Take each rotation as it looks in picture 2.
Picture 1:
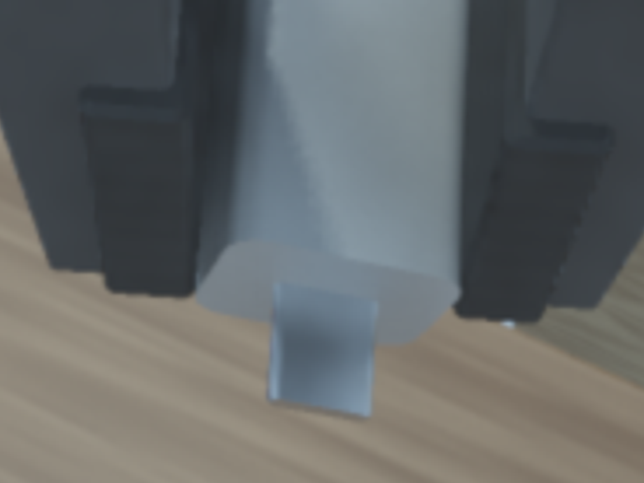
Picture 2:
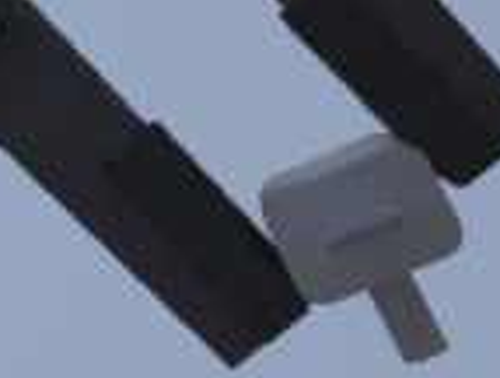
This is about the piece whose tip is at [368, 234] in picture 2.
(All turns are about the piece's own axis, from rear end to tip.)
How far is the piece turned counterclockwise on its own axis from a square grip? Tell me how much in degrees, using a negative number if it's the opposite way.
-16

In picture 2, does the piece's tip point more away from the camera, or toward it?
Toward

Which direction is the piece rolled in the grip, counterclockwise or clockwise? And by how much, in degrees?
16 degrees clockwise
